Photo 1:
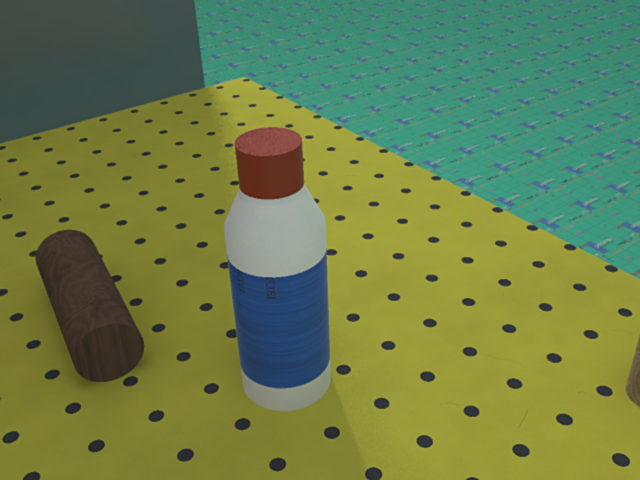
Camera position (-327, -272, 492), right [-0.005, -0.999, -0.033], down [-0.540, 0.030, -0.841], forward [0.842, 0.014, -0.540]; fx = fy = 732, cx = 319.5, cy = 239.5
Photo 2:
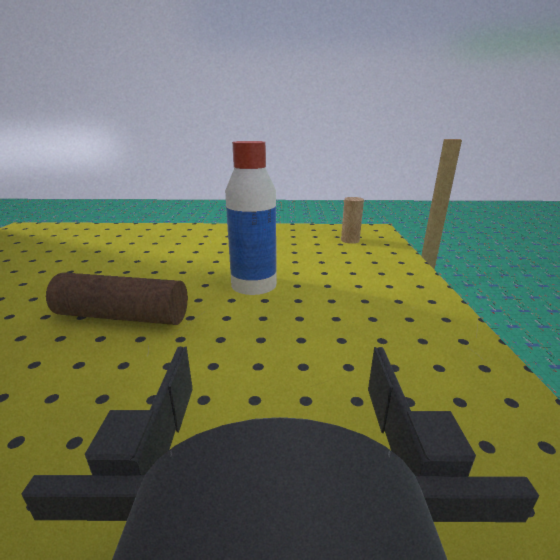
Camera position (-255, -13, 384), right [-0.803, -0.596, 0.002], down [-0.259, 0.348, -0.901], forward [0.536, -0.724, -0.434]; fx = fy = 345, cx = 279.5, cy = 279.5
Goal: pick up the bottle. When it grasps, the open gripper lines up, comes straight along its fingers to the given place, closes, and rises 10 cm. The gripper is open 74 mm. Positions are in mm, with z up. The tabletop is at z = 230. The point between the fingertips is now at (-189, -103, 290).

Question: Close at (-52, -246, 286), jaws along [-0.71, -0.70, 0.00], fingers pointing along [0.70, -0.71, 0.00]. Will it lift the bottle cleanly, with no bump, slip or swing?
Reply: Yes
